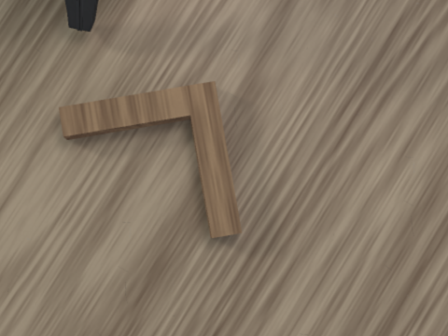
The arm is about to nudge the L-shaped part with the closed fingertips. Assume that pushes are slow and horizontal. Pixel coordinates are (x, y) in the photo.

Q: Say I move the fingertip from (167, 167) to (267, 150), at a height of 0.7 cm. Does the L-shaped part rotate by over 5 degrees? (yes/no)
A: yes
